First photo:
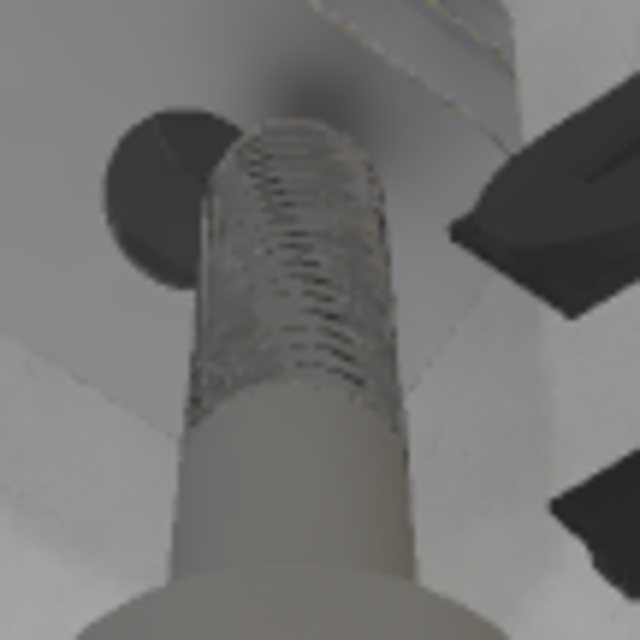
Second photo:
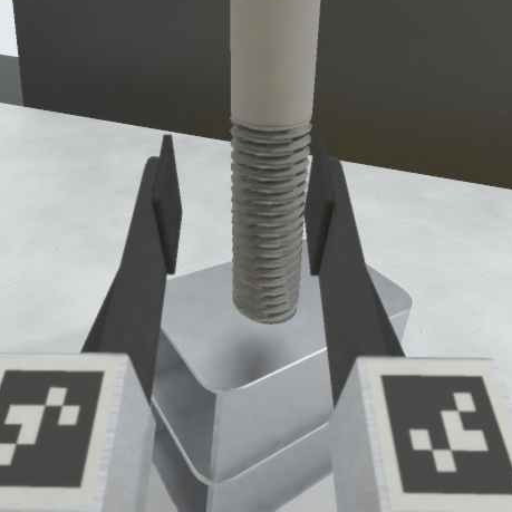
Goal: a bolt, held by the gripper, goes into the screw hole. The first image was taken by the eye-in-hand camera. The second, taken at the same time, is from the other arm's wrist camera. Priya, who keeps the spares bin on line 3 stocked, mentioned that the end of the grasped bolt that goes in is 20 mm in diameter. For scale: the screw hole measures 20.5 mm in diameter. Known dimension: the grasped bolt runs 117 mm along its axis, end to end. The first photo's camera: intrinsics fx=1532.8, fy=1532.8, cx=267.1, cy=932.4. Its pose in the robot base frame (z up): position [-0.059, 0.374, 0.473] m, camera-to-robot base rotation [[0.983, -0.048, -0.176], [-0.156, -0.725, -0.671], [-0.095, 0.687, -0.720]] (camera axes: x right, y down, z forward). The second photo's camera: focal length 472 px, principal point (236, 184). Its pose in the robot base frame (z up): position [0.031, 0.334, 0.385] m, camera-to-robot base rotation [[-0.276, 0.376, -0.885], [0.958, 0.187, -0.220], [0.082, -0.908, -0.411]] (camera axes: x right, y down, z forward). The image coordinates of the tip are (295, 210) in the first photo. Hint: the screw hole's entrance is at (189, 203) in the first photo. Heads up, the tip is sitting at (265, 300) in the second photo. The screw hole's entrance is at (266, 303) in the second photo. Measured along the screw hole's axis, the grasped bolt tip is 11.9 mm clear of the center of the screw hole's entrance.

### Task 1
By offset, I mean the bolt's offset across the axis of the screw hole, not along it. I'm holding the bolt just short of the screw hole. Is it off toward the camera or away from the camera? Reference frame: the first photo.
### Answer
It's off toward the camera.
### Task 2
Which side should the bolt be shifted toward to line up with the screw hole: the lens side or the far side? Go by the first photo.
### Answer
the far side
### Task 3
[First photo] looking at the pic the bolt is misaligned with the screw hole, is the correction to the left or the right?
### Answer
to the left
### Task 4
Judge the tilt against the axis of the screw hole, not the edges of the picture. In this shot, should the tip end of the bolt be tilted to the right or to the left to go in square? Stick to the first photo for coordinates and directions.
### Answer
It should be tilted to the right.
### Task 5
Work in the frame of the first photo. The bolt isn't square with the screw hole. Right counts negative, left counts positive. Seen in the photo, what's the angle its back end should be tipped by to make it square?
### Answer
5°
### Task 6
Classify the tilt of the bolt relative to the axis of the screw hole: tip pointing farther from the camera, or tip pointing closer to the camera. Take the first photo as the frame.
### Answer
closer
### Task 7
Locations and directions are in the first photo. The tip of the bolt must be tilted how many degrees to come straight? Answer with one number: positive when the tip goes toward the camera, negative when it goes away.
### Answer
-2°
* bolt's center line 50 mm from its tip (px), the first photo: (293, 444)
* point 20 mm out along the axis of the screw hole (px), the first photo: (164, 267)
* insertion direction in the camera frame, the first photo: [0.10, -0.69, 0.72]
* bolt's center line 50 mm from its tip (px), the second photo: (270, 143)
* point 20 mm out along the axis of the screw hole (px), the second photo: (273, 252)
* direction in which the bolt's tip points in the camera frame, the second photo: [0.00, 0.89, 0.46]
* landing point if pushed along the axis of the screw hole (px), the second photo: (261, 331)
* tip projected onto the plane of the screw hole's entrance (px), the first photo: (303, 174)
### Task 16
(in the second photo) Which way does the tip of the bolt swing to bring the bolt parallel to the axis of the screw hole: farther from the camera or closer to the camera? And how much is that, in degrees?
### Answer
closer, 3°
